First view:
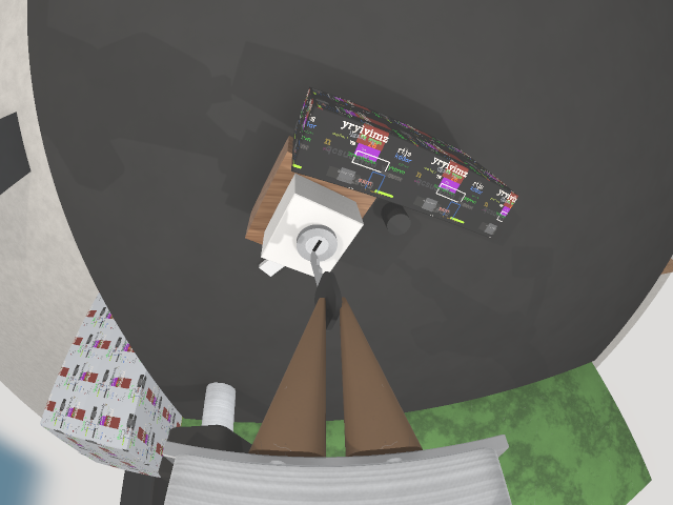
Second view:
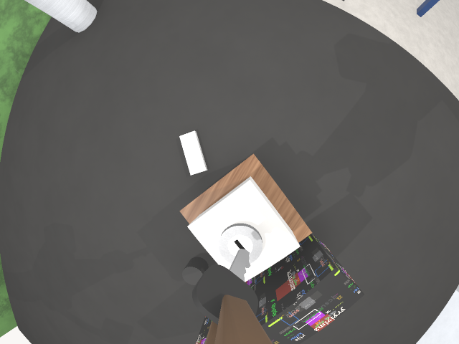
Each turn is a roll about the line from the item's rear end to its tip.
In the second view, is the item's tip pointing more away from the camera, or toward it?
away
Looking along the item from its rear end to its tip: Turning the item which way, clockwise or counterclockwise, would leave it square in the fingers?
counterclockwise
